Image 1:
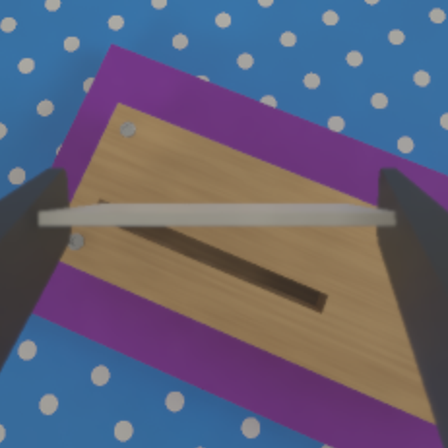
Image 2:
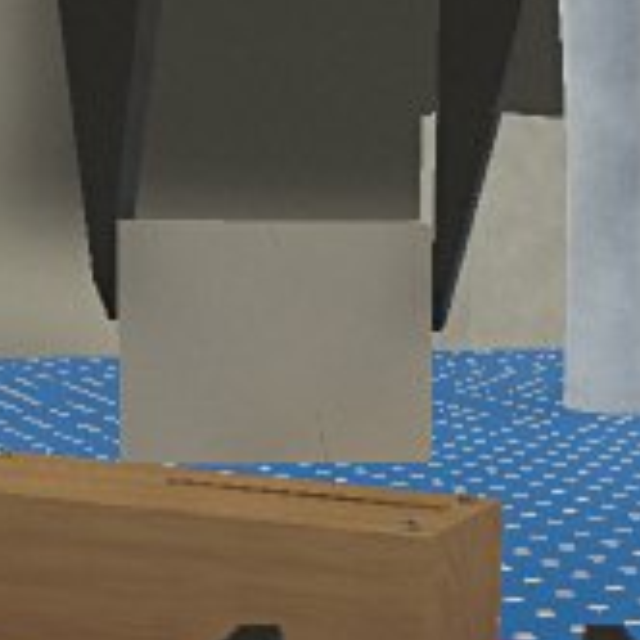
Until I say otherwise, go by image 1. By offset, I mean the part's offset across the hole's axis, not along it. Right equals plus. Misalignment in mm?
4.5 mm

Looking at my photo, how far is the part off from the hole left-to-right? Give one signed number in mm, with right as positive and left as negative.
+4.5 mm

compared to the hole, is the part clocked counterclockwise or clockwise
counterclockwise

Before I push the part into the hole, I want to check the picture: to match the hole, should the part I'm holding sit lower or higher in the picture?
lower

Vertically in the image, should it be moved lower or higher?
Lower

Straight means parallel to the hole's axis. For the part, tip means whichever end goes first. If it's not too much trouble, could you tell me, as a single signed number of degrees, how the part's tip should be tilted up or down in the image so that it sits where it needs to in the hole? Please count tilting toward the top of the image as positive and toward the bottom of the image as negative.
-5°

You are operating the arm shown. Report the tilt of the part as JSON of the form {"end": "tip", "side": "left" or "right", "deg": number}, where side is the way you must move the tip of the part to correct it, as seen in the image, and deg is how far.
{"end": "tip", "side": "right", "deg": 2}

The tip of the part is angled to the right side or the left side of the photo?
It is angled to the left side.
